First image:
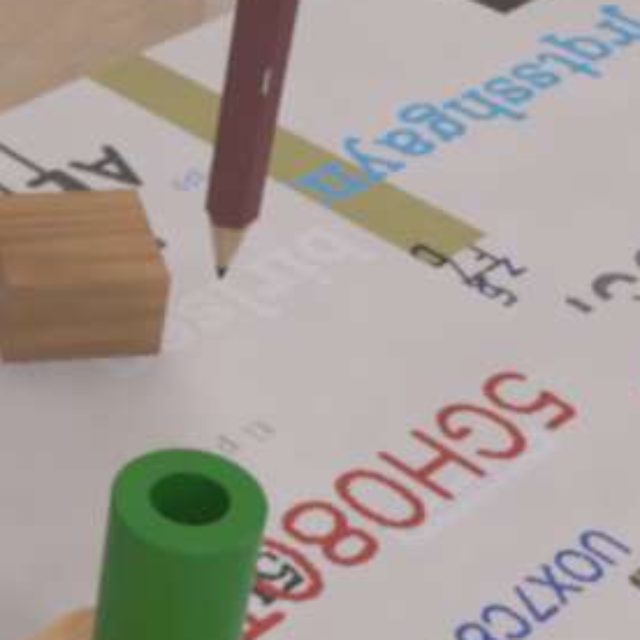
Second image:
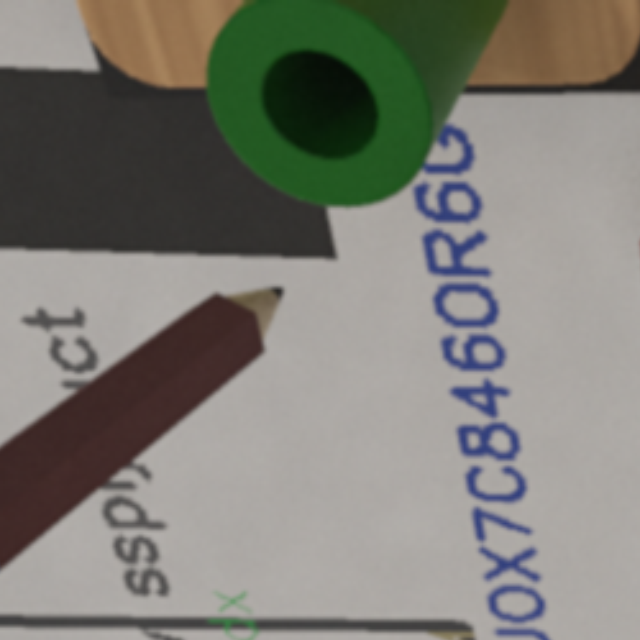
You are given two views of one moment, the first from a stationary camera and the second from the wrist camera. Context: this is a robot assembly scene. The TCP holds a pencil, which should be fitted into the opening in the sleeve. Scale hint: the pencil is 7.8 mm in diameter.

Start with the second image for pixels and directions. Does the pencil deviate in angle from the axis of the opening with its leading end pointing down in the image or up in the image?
Down

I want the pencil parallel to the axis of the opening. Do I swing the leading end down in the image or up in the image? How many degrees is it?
8° up

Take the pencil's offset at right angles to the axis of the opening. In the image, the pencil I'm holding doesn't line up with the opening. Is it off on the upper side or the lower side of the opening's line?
lower

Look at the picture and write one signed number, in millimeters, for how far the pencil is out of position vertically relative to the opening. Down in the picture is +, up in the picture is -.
+4.7 mm

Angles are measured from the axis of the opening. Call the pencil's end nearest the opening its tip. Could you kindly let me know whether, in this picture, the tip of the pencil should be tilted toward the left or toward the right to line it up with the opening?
The tip should be tilted toward the left.
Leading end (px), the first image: (220, 277)
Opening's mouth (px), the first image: (189, 497)
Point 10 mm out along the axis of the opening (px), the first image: (197, 449)
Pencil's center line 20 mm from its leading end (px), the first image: (238, 174)
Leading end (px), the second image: (280, 290)
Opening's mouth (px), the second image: (320, 106)
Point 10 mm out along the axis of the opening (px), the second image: (297, 140)
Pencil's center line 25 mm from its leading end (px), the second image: (169, 375)
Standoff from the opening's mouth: 38.1 mm
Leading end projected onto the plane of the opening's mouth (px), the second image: (367, 144)
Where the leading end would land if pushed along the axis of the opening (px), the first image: (187, 471)
